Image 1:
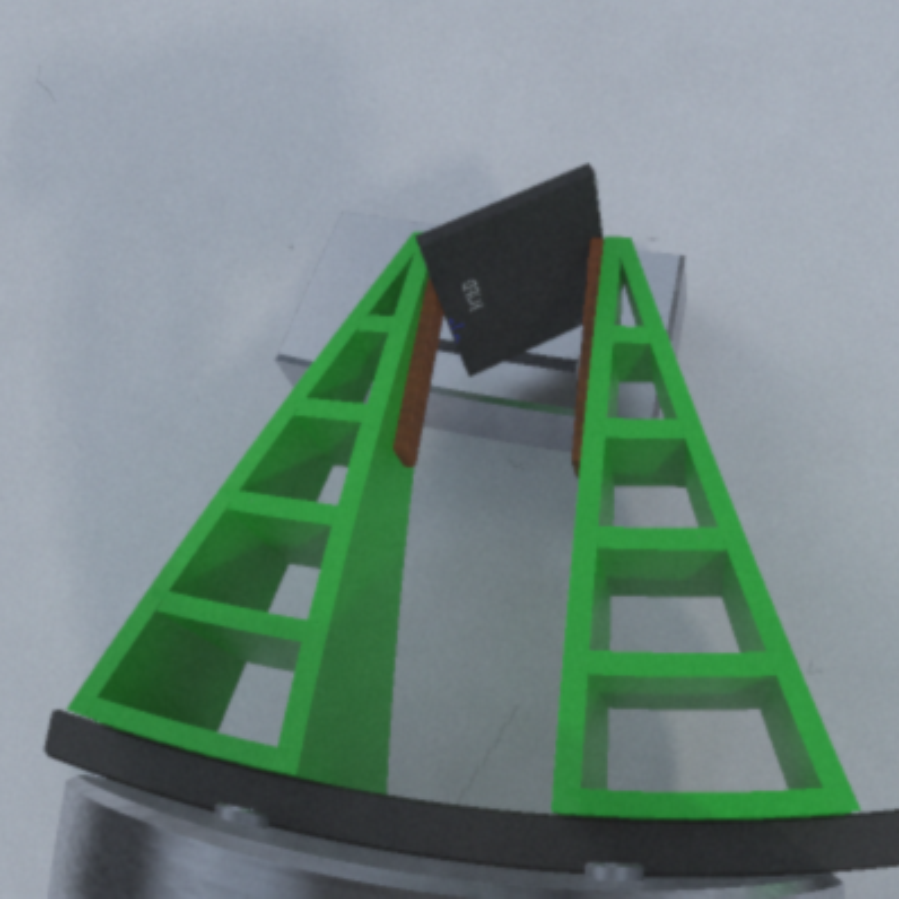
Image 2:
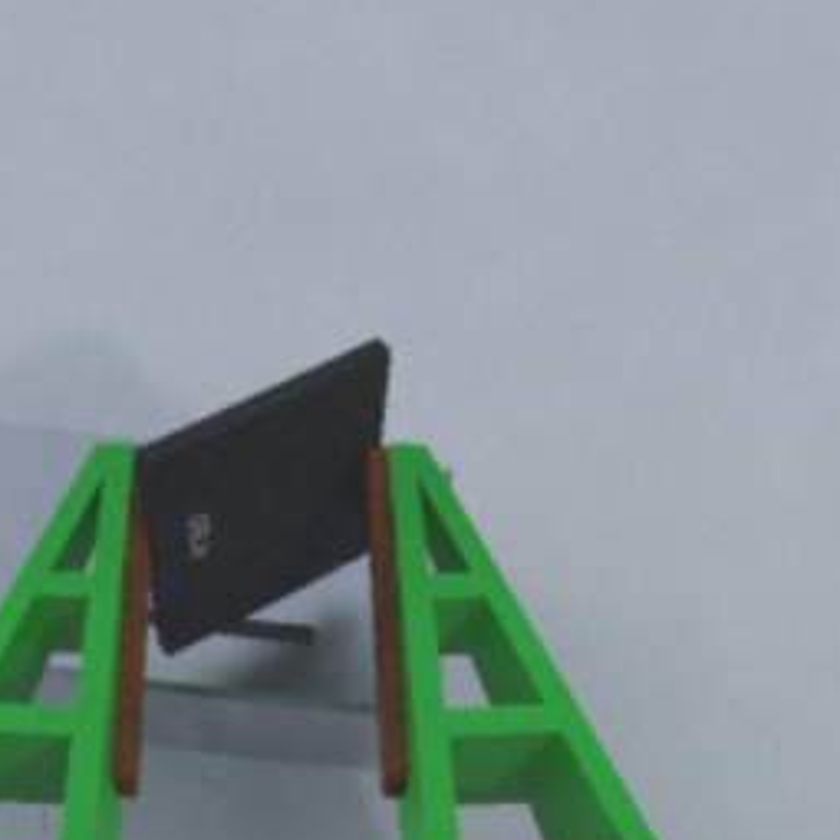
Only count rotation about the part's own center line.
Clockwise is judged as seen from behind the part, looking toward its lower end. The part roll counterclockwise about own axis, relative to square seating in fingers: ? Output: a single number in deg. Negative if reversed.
32
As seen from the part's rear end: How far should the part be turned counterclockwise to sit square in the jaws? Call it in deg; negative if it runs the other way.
-32
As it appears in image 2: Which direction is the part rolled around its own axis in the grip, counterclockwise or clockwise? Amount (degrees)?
Counterclockwise, 32 degrees
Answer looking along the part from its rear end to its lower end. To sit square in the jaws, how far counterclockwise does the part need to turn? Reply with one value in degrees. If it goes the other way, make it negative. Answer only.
-32
